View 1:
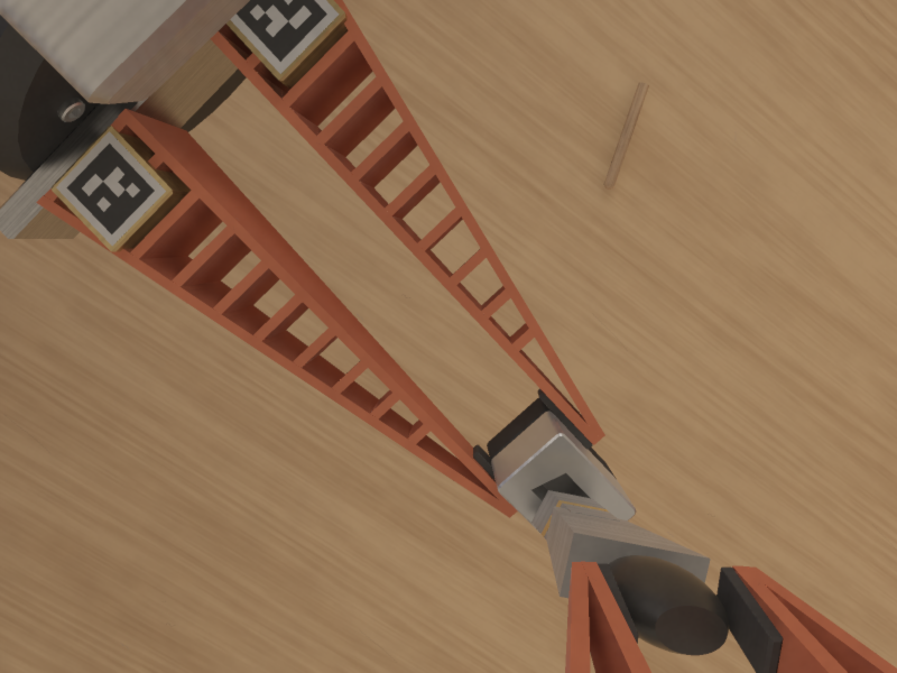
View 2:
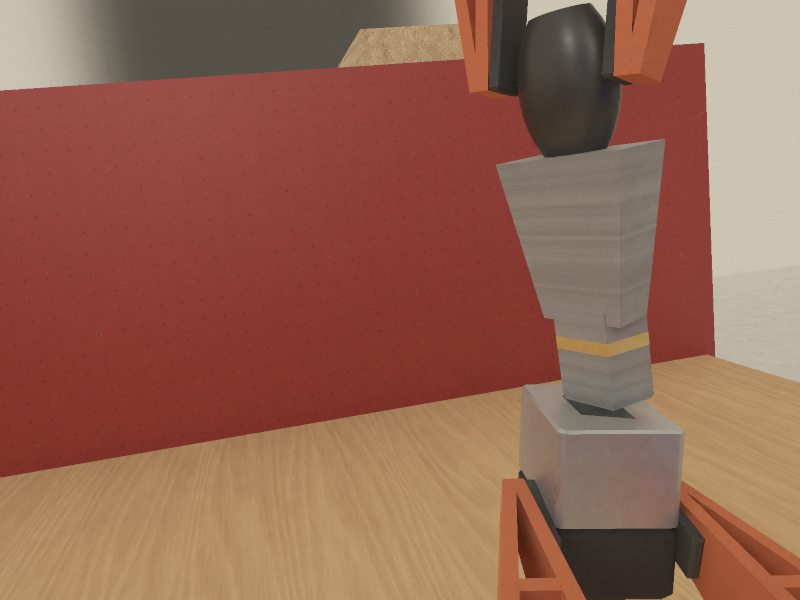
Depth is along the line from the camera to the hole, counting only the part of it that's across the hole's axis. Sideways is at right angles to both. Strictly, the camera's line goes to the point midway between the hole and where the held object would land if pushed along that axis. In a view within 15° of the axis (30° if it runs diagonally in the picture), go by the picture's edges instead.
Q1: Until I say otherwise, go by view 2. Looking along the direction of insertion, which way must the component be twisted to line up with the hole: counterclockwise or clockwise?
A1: clockwise
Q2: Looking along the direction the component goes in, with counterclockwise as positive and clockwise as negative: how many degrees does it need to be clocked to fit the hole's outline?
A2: -33°
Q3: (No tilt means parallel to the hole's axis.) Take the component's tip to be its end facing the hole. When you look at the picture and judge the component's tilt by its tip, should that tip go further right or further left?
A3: The tip should go further left.
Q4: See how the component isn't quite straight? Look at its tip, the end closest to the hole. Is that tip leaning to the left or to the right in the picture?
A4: Right
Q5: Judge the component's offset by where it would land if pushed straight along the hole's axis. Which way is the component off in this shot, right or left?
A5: It's off to the right.
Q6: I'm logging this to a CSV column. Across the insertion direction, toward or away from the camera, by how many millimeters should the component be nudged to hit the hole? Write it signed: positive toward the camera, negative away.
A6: 1.2
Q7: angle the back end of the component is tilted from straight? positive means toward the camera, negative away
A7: +8°
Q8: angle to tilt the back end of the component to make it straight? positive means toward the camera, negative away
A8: -8°
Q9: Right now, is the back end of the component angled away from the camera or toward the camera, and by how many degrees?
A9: Toward the camera, 8 degrees
